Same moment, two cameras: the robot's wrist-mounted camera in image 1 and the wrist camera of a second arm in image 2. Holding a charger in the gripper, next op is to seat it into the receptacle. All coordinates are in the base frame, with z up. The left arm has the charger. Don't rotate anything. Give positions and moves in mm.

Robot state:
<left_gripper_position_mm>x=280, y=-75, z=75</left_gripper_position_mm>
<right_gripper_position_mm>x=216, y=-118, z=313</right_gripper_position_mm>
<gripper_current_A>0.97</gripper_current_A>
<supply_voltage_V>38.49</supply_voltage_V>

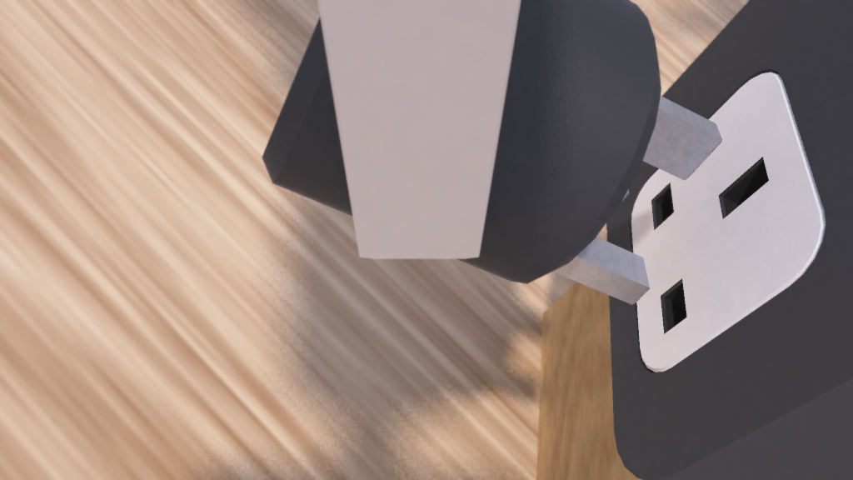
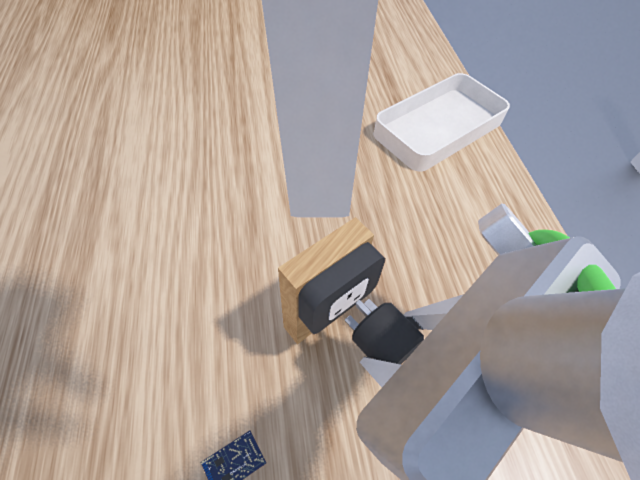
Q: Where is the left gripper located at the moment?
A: x=280, y=-75, z=75

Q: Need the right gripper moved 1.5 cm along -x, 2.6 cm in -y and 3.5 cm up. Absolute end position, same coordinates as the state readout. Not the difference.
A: x=201, y=-144, z=348
